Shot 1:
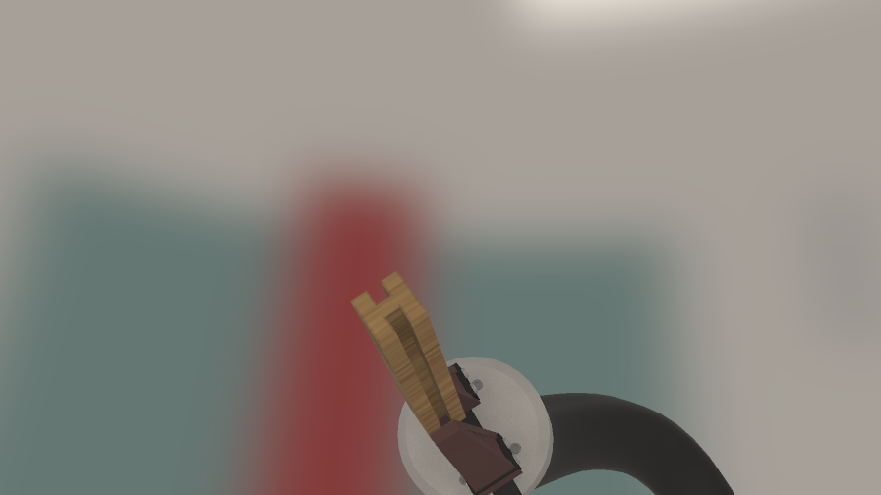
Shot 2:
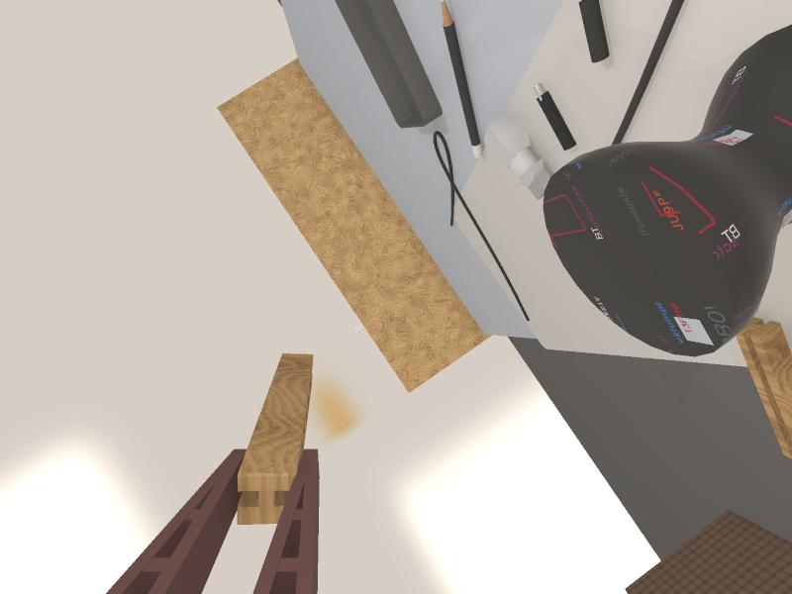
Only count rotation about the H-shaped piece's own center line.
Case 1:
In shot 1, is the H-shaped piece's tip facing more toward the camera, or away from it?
Toward
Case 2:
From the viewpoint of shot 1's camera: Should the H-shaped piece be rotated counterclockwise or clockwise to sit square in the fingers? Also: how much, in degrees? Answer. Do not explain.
Clockwise, 5°
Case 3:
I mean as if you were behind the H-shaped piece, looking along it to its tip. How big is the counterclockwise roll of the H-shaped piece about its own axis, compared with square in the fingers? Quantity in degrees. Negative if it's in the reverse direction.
-5
